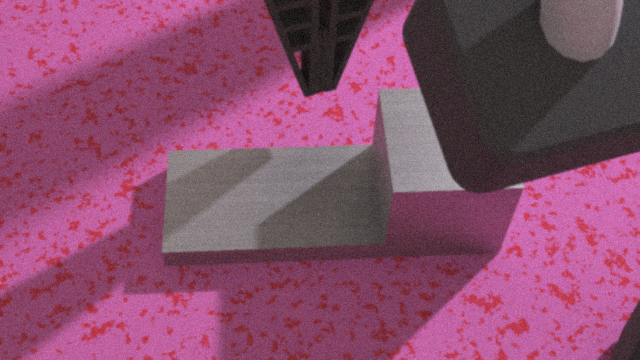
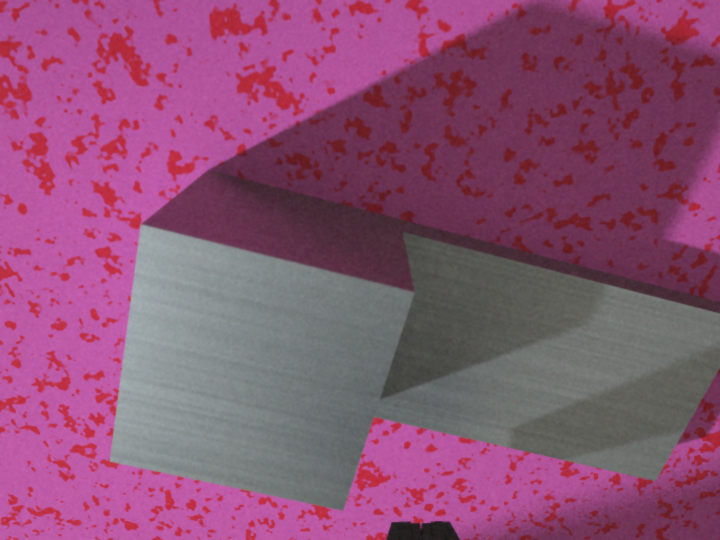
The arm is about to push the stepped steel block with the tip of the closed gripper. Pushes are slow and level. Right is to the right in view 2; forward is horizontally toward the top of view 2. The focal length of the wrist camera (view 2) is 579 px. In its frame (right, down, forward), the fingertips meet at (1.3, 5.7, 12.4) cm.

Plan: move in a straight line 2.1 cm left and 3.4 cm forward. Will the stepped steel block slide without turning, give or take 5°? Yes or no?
No

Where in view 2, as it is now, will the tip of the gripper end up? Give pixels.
(320, 401)

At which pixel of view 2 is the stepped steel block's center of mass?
(358, 336)

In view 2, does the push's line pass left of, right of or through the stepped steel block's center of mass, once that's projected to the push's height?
Left of it
